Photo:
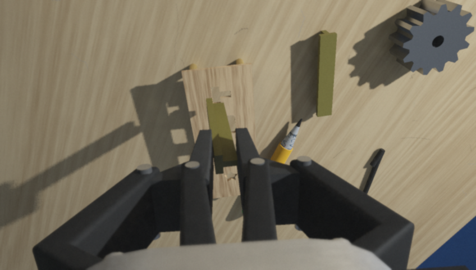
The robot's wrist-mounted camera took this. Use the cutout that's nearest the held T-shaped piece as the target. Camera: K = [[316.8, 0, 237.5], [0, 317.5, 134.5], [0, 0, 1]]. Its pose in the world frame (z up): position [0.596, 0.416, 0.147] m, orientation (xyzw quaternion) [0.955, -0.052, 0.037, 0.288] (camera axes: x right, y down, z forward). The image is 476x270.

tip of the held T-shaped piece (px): (215, 105)
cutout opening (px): (221, 95)
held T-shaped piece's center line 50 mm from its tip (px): (225, 156)
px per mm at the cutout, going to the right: 1.7
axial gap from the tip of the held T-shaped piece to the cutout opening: 9.7 mm
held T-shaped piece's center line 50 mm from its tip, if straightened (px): (219, 158)

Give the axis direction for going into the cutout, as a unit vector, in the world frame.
[0.00, 0.00, -1.00]

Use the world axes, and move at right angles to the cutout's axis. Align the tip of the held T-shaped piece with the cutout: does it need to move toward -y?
no

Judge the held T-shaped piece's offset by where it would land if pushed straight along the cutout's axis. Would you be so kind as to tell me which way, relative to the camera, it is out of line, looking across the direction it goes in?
Away from the camera

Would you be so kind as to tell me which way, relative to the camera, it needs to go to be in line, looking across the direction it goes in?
Toward the camera

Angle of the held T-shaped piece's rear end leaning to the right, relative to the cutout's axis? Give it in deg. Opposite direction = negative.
+3
